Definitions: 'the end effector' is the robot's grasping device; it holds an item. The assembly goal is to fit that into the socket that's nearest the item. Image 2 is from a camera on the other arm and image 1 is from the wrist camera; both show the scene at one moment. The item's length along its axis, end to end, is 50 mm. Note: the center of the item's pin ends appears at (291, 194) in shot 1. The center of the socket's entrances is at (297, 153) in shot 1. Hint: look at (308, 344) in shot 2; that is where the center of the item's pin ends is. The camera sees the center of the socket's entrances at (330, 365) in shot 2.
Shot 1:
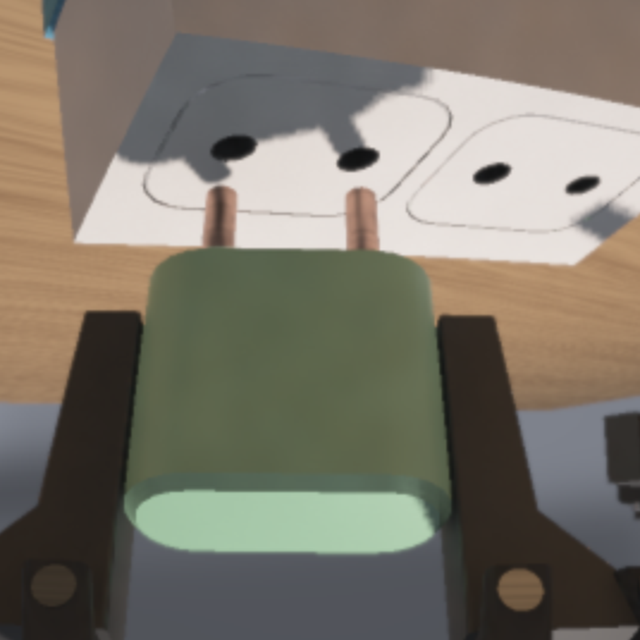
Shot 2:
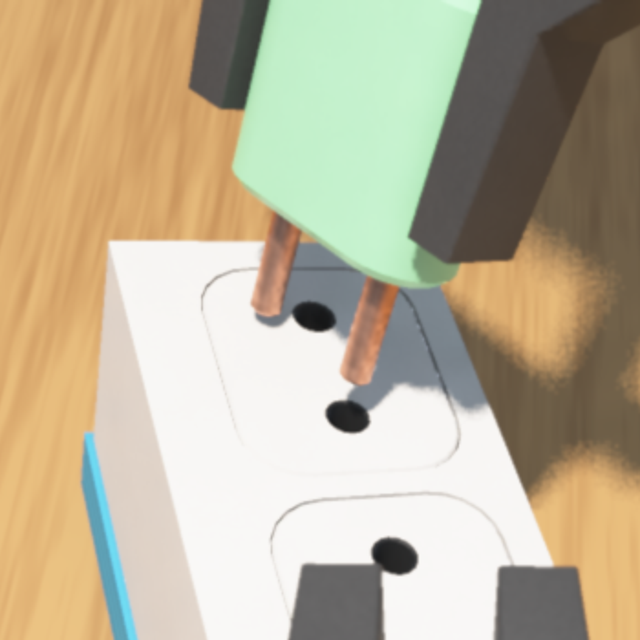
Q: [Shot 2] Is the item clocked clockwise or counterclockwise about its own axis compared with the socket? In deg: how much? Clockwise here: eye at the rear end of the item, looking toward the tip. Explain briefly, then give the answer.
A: Across its tip, its midline runs from (255, 303) to (363, 386)
Matched to the socket, that would run from (283, 304) to (334, 386)
So it's rolled about 23° counterclockwise
=> 23 deg counterclockwise
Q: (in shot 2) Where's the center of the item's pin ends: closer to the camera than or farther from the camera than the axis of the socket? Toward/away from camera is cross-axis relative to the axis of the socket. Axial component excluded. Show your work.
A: Shot 2: tip at (308, 344), socket at (330, 365)
Shot 1: tip at (291, 194), socket at (297, 153)
Let g be the gap along the axis, d the offset away from shot 2's camera, and s the offset to the right in shot 2
s ≈ -3.6 mm
In shot 2 it looks 1.9 mm out along the axis: 0.73 g + 0.68 d + 0.01 s = 1.9
In shot 1 it looks 5.3 mm out along the axis: 0.85 g - 0.44 d - 0.3 s = 5.3
Solving: g = 4.1 mm, d = -1.6 mm
=> closer
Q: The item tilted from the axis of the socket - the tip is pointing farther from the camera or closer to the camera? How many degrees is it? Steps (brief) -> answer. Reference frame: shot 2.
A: If it were straight, the item would be seen about 47° from end-on
It's seen about 67° from end-on
Its rear end leans 67 - 47 = 20° farther from the camera, so its tip points closer to the camera
=> 20 deg closer
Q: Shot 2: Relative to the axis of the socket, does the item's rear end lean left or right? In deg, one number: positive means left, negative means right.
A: -2
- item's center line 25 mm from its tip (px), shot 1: (289, 337)
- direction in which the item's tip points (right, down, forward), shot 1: [-0.01, -0.81, 0.58]
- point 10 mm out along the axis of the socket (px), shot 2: (344, 311)
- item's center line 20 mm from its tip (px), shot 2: (347, 203)
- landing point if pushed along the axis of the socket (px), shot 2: (303, 366)
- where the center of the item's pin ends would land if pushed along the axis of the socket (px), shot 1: (285, 169)
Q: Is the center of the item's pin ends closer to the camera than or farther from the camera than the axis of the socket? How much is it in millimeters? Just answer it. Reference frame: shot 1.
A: 3.3 mm farther
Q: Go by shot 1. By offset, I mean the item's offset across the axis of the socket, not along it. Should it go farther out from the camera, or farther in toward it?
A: Farther in toward the camera, 3.3 mm.
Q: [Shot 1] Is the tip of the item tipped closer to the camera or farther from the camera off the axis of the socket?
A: farther
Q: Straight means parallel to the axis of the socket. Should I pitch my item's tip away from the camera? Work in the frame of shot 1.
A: No.
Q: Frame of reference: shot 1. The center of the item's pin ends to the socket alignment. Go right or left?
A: right
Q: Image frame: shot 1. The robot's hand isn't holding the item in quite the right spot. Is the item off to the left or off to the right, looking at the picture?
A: It's off to the left.
